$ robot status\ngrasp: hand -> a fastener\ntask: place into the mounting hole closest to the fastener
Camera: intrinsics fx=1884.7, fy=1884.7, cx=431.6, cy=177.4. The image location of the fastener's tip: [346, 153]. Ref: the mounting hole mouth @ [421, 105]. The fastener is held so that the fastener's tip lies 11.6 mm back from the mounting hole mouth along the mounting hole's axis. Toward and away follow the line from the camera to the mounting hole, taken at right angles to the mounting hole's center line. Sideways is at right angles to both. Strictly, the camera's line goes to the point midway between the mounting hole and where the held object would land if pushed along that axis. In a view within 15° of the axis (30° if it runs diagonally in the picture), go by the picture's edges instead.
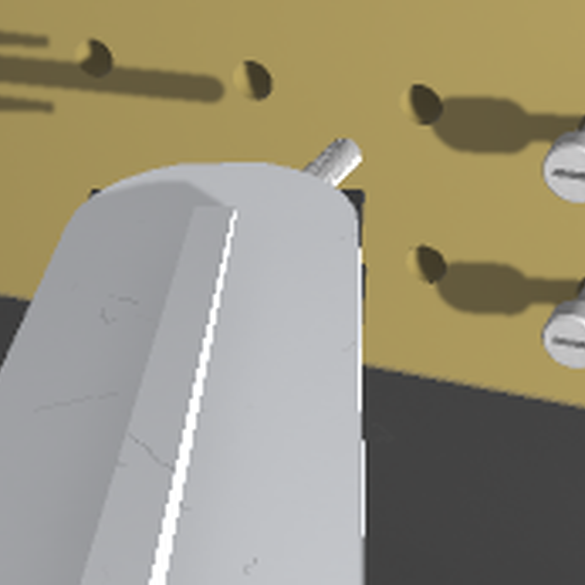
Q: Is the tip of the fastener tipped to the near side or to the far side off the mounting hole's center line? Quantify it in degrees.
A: Far side, 4°

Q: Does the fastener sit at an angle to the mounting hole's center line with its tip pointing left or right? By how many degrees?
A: Right, 3°
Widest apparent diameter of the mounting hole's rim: 45 px
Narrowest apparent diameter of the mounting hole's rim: 37 px
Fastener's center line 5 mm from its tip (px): [323, 174]
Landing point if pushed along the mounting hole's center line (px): [394, 97]
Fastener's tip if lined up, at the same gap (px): [374, 160]
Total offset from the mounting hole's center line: 2.7 mm
